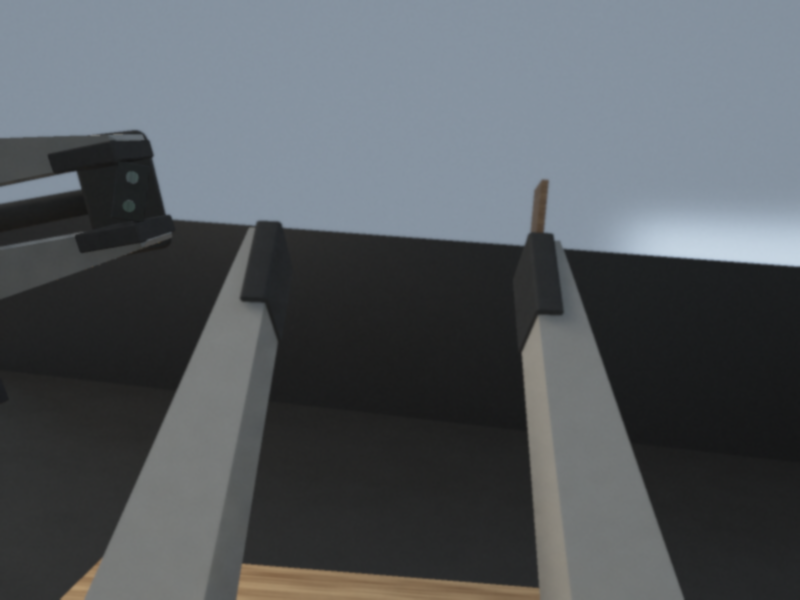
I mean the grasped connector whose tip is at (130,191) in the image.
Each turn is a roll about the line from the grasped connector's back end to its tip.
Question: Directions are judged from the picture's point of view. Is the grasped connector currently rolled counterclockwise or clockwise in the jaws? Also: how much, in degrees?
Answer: 22 degrees clockwise
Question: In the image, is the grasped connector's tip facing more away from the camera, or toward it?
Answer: Toward
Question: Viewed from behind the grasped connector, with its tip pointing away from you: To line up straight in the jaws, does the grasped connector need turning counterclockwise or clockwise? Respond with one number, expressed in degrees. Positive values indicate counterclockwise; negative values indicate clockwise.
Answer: -22
